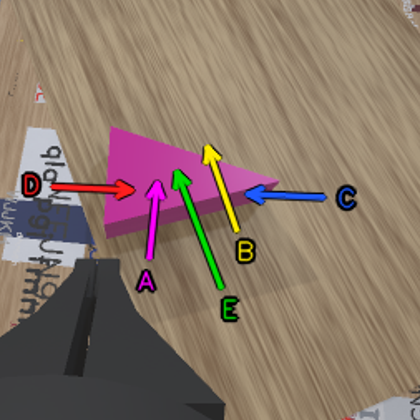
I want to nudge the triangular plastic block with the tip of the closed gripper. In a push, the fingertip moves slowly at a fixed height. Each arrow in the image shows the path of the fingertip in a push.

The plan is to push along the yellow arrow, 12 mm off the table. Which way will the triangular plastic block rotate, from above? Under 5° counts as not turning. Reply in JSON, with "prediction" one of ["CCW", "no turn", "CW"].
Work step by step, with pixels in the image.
The push goes from (236, 230) to (207, 147).
In the image, it goes mostly up.
The center of mass is at (162, 186).
The push's line passes right of the center of mass.
Pushing up, right of the center of mass, turns it counterclockwise.
Answer: {"prediction": "CCW"}
